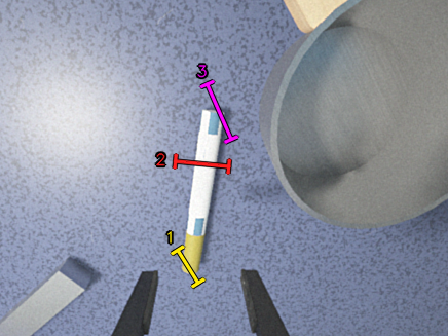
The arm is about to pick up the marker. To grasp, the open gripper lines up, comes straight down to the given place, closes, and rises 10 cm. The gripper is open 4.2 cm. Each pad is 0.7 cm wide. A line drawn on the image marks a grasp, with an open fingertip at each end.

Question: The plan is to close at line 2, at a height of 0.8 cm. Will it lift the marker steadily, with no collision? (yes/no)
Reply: yes
